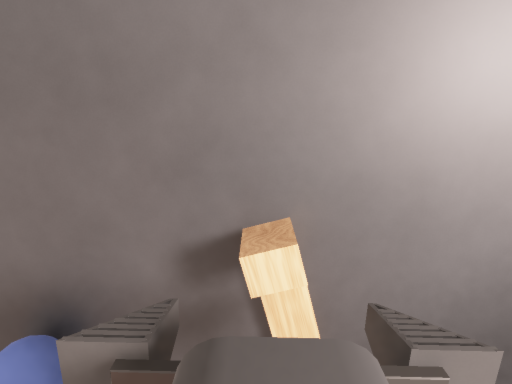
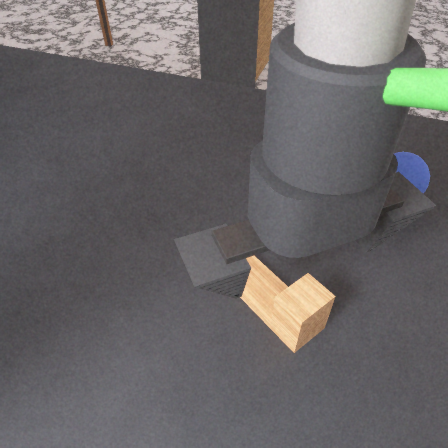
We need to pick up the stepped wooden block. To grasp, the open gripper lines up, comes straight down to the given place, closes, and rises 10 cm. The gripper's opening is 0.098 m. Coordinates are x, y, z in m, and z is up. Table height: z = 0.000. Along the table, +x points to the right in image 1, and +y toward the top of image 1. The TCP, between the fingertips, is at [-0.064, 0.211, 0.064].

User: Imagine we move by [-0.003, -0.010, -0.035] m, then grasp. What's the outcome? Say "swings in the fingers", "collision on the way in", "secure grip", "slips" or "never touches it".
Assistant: slips
